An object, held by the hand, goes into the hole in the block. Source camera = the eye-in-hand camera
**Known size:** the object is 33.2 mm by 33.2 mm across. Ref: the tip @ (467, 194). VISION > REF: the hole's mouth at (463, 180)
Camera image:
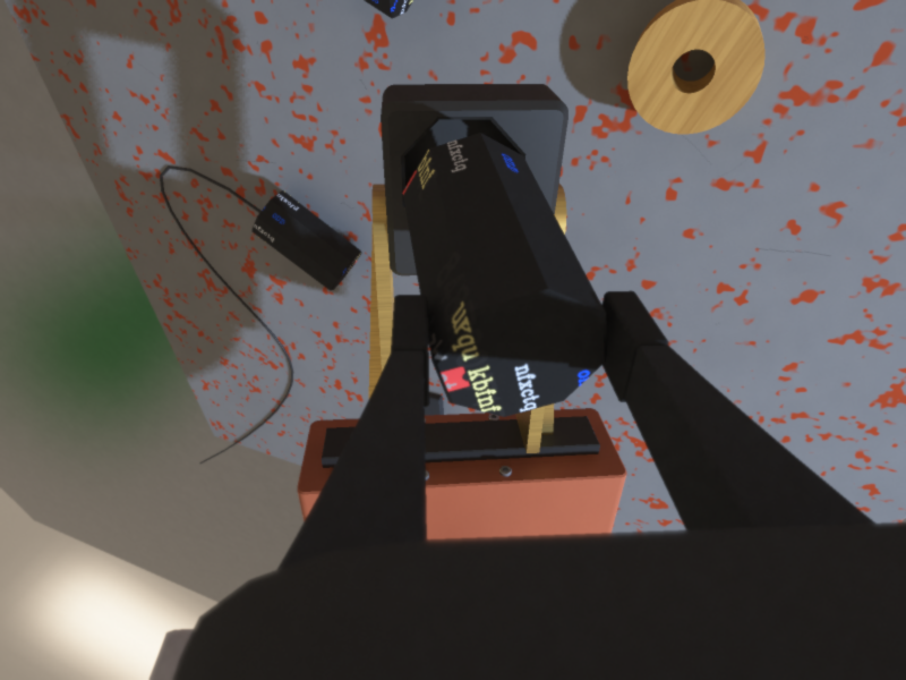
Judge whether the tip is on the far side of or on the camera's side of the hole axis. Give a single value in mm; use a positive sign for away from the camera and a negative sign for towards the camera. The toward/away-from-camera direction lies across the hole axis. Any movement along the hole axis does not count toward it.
0.0

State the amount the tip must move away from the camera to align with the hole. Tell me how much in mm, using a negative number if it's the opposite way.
0.0

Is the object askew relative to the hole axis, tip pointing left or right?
Left

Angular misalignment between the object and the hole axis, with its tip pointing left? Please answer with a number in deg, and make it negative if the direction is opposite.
2

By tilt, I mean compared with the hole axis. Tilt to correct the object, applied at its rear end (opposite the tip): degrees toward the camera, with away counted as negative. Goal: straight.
9°

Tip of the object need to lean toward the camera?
No
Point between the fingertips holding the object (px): (513, 321)
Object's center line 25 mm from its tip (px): (485, 248)
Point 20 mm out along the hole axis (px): (470, 209)
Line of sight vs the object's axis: 32 deg
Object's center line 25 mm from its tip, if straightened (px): (478, 236)
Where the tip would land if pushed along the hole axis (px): (463, 180)
